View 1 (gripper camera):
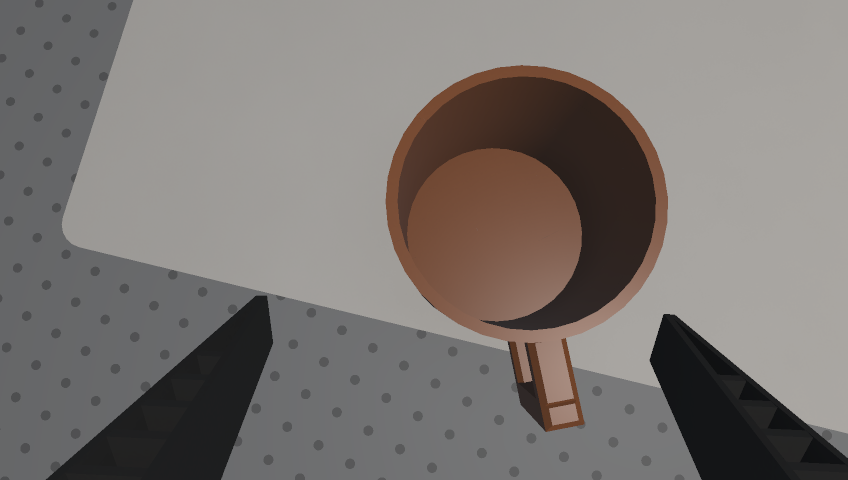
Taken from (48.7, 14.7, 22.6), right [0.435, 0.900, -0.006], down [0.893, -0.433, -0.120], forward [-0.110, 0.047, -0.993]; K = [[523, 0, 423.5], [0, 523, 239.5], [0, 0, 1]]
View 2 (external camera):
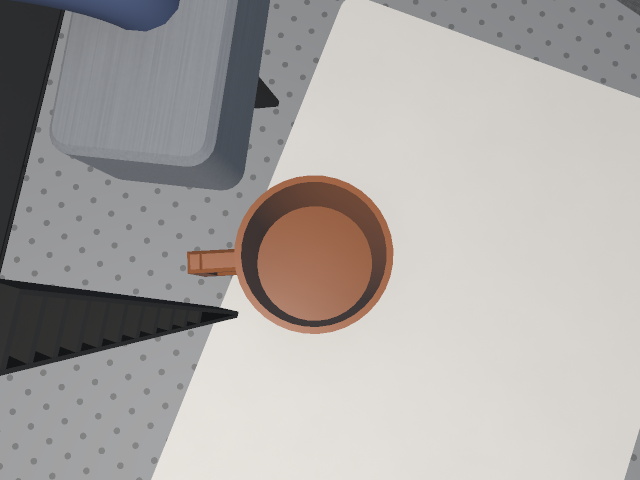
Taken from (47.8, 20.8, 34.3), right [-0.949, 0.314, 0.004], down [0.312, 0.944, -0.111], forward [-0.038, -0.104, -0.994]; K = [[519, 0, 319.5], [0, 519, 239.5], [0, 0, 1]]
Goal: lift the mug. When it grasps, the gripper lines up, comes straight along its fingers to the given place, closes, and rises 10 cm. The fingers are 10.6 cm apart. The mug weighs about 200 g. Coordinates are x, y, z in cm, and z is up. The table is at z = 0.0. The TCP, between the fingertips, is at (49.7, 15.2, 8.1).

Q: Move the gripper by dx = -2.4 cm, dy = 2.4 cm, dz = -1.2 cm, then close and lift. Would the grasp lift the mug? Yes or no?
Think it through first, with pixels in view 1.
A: Open fingertips: (321, 212) and (669, 228)
Their height above the table: 6.9 cm
Way in: clear.
The fingers overlap it by 1.5 cm from their tips.
Width at the pads: 8.1 cm
Once gripped, the pads press on it head-on.
Weight: about 200 g
Center of mass: (507, 238)
The pads can hold that.
Answer: Yes
